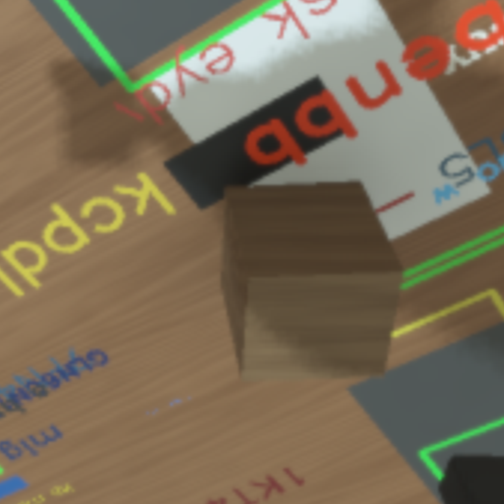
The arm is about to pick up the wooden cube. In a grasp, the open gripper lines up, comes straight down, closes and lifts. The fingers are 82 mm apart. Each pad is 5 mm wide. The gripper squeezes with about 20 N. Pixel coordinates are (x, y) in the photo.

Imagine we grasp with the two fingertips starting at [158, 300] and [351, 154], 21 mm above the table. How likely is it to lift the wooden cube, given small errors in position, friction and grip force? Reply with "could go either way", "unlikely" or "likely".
unlikely
